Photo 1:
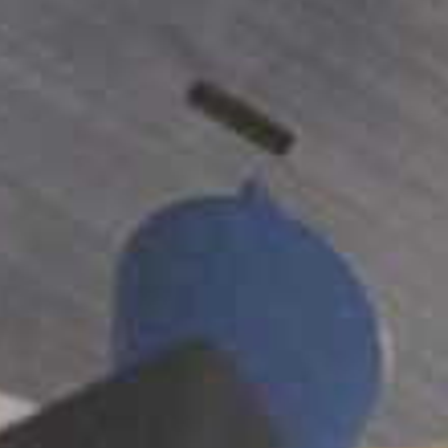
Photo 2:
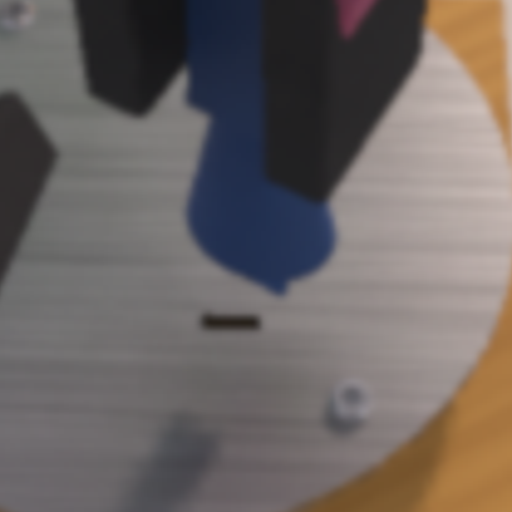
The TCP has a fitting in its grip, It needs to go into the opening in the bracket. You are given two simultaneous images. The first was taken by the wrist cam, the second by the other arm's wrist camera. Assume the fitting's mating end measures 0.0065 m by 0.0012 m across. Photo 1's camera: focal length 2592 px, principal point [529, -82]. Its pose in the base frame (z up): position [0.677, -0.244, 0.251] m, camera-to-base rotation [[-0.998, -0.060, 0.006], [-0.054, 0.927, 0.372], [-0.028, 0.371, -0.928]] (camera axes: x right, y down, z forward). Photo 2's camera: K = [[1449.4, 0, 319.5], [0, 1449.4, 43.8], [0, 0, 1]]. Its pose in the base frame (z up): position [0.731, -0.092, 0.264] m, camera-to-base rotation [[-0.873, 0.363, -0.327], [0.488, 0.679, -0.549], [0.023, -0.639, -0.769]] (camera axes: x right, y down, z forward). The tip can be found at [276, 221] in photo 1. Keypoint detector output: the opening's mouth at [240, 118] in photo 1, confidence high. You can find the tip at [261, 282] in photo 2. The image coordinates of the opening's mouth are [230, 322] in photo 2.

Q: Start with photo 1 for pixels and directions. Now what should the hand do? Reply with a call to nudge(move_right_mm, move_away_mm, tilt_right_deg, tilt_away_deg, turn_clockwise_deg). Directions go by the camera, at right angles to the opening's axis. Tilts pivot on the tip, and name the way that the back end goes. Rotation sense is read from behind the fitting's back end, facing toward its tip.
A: nudge(-3.7, -1.1, 0, 0, -29)
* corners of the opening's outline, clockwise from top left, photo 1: [198, 74], [299, 136], [282, 160], [181, 99]
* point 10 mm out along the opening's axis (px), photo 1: [218, 193]
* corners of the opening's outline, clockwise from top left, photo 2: [200, 313], [261, 315], [260, 331], [199, 328]
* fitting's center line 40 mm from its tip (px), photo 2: [258, 68]
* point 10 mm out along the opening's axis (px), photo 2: [228, 280]
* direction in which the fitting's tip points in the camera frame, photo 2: [-0.02, 0.64, 0.77]
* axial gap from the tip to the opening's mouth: 9.5 mm
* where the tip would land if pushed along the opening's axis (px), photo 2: [262, 322]
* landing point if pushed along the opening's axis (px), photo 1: [294, 148]

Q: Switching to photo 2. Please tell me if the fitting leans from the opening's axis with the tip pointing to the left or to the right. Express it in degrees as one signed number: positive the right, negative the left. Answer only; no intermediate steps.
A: 0
